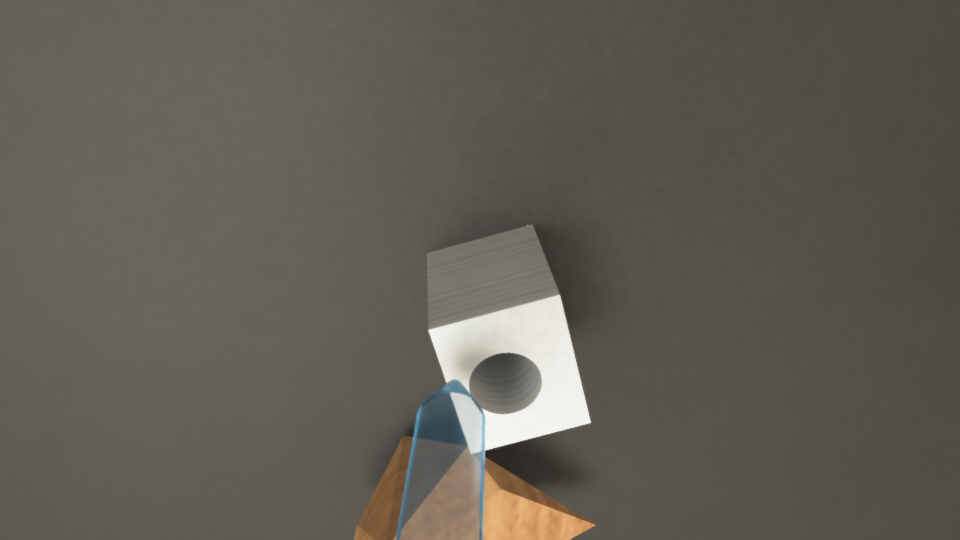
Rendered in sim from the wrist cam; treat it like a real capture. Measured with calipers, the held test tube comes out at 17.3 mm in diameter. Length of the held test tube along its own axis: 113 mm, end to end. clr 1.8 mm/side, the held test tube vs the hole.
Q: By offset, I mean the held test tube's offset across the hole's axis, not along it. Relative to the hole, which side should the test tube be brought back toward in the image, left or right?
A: Right

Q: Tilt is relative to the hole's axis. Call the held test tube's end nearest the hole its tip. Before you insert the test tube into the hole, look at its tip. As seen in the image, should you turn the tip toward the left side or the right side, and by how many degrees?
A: The left side, 5.5 degrees

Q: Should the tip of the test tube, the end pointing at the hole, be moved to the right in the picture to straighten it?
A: No

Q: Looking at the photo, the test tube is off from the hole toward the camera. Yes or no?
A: Yes

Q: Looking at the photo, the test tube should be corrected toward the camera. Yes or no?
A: No

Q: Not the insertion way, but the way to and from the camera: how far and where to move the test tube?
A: 7.7 mm farther from the camera
